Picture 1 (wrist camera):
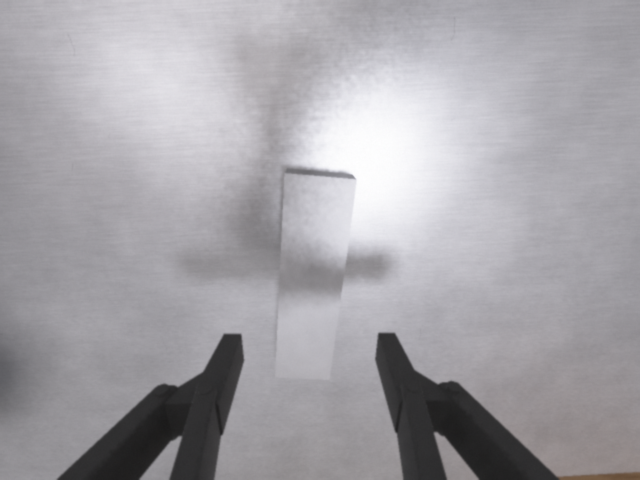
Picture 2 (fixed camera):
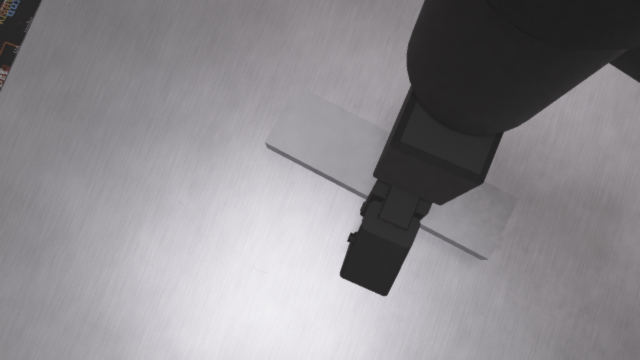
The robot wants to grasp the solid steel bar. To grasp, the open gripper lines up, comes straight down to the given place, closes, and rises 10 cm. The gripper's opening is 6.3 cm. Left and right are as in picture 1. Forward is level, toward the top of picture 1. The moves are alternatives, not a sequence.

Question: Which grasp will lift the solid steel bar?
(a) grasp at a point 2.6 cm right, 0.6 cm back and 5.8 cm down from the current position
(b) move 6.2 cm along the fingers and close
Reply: (b)

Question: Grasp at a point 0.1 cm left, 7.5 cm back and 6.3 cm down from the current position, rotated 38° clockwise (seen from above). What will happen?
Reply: A finger hits the solid steel bar on the way in.

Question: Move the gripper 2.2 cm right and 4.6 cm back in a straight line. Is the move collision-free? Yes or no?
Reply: Yes

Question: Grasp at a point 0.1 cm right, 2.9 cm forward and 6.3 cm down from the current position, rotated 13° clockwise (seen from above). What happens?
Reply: It swings in the fingers, since they grip too far from its center of mass.

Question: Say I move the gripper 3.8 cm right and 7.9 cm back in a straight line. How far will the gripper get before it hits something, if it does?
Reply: All the way

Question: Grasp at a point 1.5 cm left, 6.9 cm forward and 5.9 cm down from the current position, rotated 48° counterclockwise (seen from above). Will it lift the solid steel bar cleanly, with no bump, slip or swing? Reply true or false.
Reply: false

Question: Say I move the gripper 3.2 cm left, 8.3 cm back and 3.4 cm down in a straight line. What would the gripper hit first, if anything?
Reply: Nothing

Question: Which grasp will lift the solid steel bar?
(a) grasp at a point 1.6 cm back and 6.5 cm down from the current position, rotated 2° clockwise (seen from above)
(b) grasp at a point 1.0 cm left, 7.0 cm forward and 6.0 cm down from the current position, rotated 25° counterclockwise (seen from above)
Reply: (a)

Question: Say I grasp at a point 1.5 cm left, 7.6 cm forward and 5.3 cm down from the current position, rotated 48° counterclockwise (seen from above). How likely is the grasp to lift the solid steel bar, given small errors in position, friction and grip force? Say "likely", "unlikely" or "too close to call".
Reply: unlikely

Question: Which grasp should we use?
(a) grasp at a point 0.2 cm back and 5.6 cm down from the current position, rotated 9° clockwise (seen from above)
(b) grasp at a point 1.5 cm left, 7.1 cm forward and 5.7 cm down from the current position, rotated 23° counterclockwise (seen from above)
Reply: (a)

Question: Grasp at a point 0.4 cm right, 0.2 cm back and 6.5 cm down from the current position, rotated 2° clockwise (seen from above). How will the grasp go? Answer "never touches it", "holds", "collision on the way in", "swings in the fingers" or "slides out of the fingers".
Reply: holds

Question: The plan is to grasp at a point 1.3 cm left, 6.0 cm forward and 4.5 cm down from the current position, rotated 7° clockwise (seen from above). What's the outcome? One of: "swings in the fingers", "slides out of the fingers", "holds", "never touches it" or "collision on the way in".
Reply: never touches it

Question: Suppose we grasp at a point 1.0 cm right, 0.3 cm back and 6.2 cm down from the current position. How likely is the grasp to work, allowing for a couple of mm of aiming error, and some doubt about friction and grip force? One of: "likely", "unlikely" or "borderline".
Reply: borderline
